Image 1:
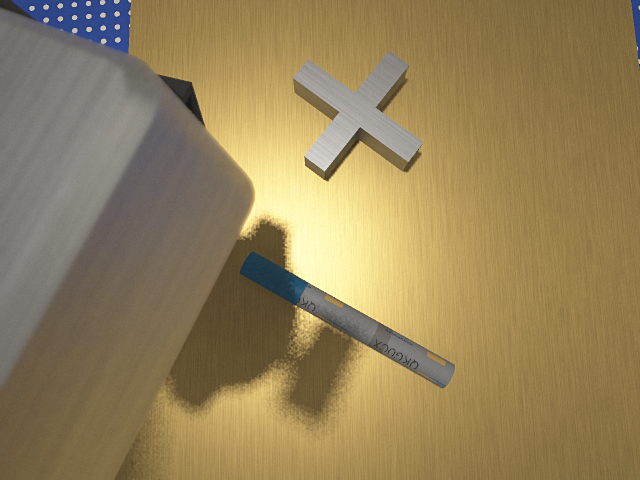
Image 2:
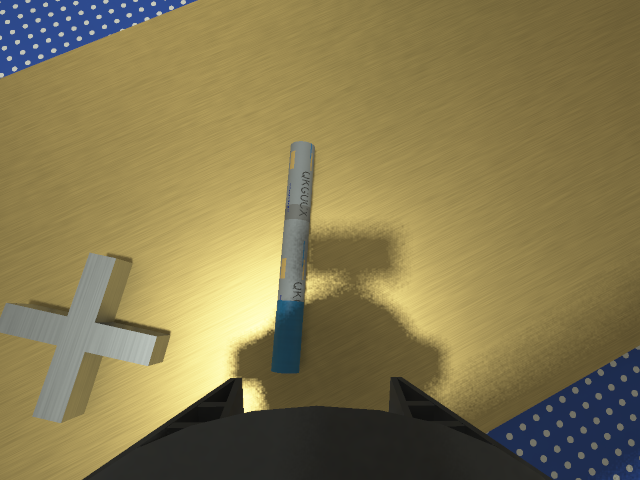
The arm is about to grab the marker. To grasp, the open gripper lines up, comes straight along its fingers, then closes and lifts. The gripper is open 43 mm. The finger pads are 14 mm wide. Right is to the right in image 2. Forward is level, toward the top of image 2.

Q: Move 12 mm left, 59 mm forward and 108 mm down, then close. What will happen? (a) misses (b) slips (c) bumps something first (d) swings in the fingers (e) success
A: e
